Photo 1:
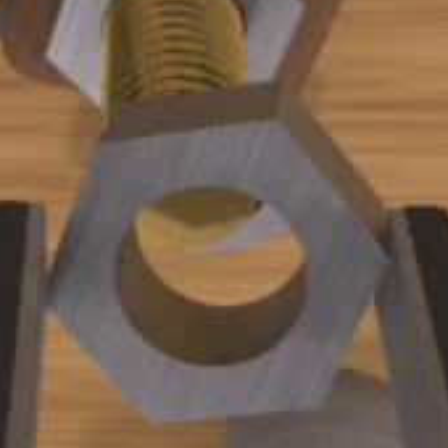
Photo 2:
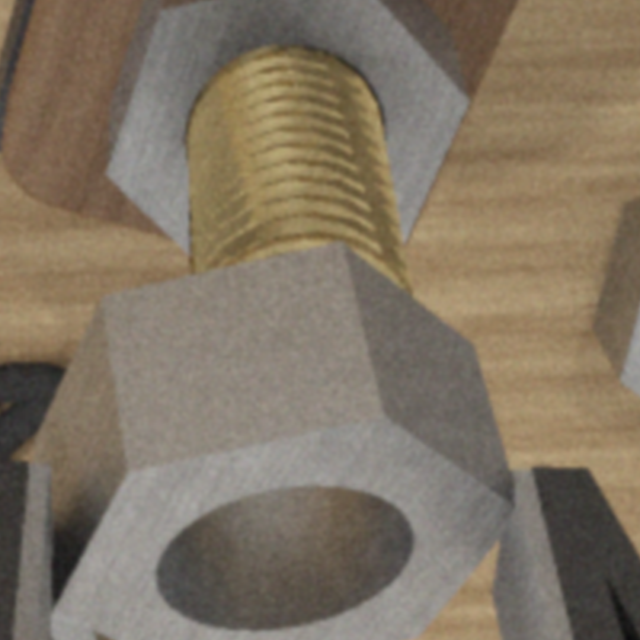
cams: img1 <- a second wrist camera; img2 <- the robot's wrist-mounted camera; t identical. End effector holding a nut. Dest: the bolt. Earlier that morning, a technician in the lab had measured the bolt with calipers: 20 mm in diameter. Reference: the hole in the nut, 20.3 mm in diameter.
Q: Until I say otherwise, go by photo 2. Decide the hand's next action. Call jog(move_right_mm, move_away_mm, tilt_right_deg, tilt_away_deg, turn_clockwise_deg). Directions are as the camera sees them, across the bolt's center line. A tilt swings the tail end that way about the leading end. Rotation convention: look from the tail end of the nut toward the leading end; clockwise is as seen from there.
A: jog(4.8, 0.4, -6, -18, 0)
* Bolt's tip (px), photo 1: (179, 188)
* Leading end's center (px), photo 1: (222, 224)
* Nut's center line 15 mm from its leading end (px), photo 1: (211, 271)
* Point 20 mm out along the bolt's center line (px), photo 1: (183, 295)
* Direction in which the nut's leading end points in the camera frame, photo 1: [0.17, -0.36, 0.92]
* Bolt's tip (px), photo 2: (304, 342)
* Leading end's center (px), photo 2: (250, 391)
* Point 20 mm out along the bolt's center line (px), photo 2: (318, 483)
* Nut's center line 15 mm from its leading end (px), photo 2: (280, 541)
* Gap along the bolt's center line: 7.3 mm
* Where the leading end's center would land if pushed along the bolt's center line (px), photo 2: (247, 343)
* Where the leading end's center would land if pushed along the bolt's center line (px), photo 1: (219, 187)
